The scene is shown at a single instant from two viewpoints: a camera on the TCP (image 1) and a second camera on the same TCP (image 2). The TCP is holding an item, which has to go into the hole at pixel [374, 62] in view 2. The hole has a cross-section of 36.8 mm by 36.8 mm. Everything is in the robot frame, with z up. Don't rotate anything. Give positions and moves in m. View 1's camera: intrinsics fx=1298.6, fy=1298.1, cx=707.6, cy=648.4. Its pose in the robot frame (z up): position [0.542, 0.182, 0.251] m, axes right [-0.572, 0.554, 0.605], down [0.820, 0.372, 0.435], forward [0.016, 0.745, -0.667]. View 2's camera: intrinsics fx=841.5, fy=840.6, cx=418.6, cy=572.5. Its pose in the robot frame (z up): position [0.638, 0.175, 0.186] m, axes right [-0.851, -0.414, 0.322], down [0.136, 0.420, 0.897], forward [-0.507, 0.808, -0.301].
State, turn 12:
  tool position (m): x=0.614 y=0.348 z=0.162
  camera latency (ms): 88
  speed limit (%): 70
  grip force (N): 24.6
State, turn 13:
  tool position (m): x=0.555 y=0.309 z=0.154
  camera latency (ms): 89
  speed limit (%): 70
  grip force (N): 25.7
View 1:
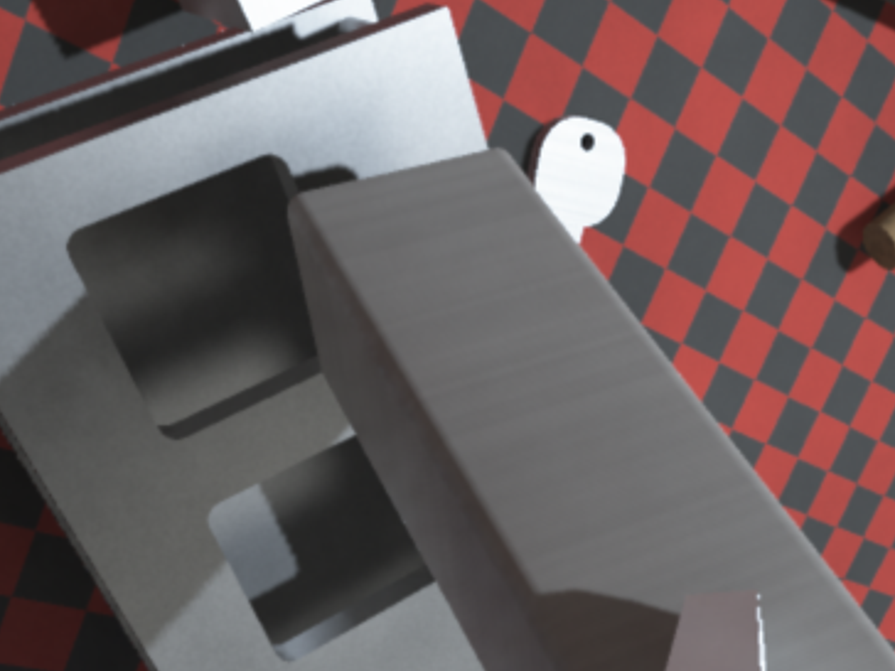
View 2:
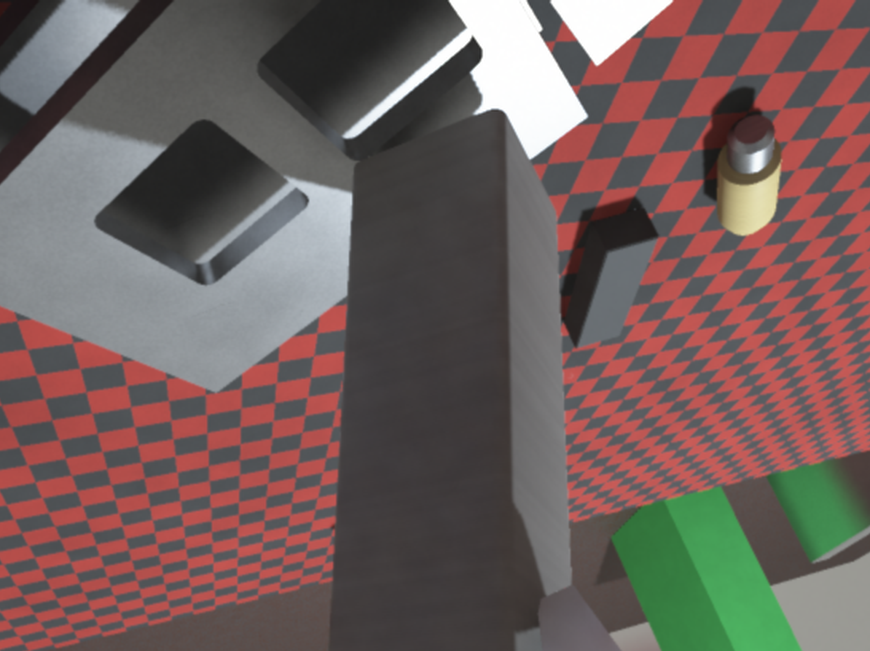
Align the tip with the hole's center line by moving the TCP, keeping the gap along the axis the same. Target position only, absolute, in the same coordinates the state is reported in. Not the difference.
x=0.577 y=0.294 z=0.154
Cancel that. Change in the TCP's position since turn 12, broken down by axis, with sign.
x=-0.059 y=-0.039 z=-0.008
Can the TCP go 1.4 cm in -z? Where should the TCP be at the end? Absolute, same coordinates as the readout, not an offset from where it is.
x=0.555 y=0.309 z=0.140
